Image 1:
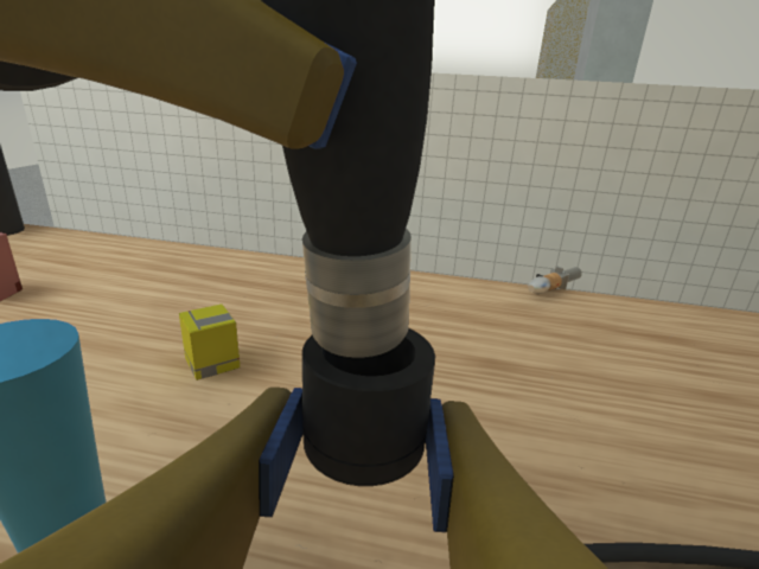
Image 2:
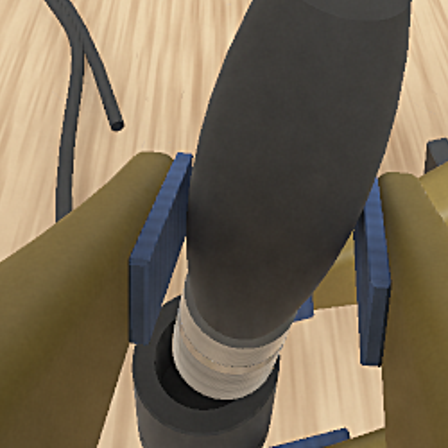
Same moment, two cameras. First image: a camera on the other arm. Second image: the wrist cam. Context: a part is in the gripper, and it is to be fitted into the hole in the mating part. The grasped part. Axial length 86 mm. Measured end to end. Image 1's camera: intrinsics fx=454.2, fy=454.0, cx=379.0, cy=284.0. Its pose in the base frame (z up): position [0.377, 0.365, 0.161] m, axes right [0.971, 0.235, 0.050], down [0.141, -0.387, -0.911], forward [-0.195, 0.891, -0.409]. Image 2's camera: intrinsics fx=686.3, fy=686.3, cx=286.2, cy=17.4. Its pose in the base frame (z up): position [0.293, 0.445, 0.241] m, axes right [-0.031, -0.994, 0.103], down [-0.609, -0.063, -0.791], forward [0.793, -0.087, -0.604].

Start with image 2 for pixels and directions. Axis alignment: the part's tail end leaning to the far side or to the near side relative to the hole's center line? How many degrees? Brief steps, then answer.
If it were straight, the part would be seen about 27° from end-on
It's seen about 26° from end-on
Its tail end leans 27 - 26 = 1° to the near side, so its tip points to the far side
=> Near side, 1 degree
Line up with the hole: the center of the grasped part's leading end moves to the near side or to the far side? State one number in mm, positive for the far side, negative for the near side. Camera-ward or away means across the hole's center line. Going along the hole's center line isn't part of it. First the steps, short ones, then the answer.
Image 2: tip at (224, 345), hole at (207, 355)
Image 1: tip at (360, 328), hole at (369, 349)
Let g be the gap along the axis, d the offset away from image 2's camera, and s the offset to the right in image 2
s ≈ 3.2 mm
In image 2 it looks 1.6 mm out along the axis: 0.44 g + 0.9 d - 0.02 s = 1.6
In image 1 it looks 4.0 mm out along the axis: 0.85 g - 0.12 d - 0.51 s = 4.0
Solving: g = 6.4 mm, d = -1.3 mm
=> 1.3
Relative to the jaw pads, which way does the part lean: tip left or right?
Left
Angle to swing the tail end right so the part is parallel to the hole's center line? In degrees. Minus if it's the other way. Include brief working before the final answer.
Tip at (224, 345)
50 mm back along its center line: (278, 179)
If it were straight, that would be at (235, 166)
The difference has a component of 43.1 px right
At about 7.14 px/mm, that's 43.1 / 7.14 = 6.0 mm
Its tail end leans asin(6.0 / 50) = 7° that way, so its tip points left
=> -7
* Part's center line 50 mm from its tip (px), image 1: (349, 46)
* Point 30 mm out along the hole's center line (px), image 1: (376, 209)
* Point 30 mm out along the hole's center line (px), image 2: (210, 265)
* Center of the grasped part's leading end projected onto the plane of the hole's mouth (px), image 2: (223, 362)
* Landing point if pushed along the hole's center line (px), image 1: (358, 355)
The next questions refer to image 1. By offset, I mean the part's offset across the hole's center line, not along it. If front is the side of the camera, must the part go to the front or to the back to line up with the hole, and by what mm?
To the back, 2.7 mm.
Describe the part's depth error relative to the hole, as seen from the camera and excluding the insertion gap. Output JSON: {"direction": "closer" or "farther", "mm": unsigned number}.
{"direction": "closer", "mm": 2.7}
